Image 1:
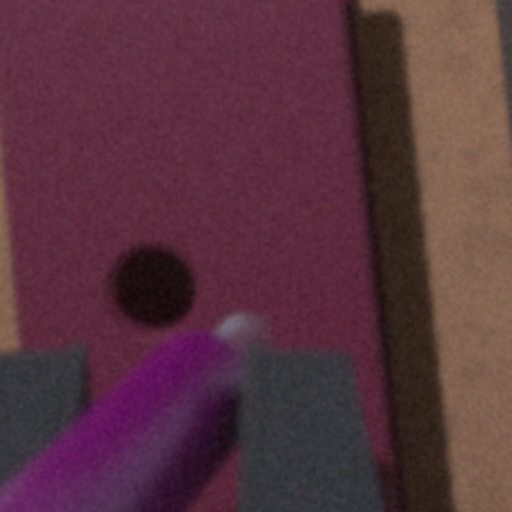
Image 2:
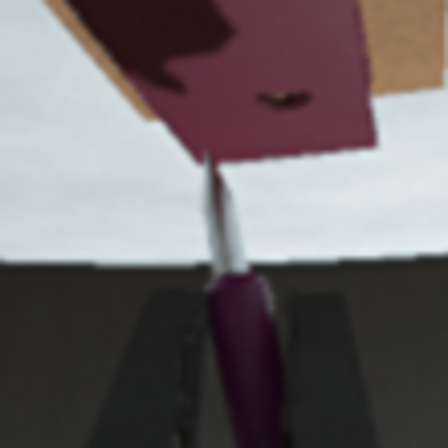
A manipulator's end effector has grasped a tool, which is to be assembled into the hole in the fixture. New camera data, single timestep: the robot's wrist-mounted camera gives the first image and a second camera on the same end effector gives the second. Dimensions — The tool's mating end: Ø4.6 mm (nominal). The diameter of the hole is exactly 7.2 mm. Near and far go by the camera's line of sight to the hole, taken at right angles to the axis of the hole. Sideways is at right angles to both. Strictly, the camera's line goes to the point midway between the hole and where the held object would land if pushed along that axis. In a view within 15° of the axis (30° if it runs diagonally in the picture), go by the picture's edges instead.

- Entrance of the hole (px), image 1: [153, 293]
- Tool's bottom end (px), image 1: [266, 321]
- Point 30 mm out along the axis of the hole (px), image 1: [74, 420]
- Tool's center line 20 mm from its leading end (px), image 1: [196, 397]
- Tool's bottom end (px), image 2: [208, 152]
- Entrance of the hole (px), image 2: [282, 100]
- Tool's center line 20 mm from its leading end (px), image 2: [235, 293]
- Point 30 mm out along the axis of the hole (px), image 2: [297, 313]
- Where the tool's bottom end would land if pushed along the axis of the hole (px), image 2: [206, 105]
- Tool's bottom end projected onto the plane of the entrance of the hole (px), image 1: [275, 296]

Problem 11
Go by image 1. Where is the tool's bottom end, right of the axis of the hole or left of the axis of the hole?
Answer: Right

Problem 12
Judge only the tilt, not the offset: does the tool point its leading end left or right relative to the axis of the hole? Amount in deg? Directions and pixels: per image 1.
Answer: 8° right

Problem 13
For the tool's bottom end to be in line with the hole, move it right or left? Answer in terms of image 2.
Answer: Right

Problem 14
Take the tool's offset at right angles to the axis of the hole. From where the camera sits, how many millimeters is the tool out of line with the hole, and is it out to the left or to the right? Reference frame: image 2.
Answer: 10.6 mm, to the left
